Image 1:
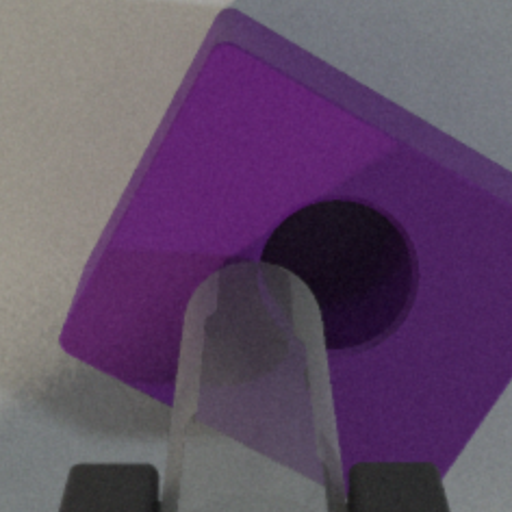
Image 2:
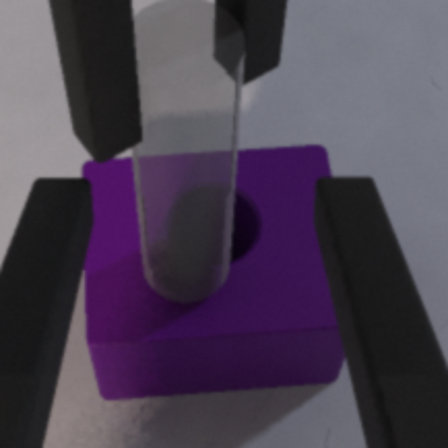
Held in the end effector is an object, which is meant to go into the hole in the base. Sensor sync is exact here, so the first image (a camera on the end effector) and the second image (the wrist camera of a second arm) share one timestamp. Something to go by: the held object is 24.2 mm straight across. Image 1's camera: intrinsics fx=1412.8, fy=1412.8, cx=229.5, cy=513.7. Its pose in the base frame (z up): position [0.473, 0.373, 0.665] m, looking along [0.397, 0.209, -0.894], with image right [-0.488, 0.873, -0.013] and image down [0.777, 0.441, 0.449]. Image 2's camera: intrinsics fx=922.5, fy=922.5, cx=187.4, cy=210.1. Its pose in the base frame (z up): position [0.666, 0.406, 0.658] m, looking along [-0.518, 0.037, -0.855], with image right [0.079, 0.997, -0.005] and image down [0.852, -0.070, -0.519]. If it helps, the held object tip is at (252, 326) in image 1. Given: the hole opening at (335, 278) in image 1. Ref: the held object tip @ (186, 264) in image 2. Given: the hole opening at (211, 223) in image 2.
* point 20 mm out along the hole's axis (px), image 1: (341, 315)
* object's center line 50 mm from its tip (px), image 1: (253, 440)
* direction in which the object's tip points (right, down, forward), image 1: [0.01, -0.45, 0.89]
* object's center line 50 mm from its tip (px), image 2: (184, 165)
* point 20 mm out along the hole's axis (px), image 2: (212, 186)
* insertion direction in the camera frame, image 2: [0.00, 0.52, 0.85]
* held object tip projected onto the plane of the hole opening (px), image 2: (186, 268)
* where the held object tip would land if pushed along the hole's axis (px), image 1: (252, 322)
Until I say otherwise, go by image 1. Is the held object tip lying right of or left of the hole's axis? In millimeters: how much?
left, 15 mm
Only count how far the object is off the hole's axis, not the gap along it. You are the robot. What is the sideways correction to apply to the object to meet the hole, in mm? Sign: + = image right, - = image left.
+15 mm
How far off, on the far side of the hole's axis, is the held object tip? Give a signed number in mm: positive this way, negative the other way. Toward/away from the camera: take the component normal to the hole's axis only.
7
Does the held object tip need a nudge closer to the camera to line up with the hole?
yes
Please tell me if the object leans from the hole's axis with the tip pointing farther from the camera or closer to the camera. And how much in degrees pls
0.0 deg
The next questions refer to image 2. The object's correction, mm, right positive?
7 mm
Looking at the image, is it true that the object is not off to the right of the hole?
Yes
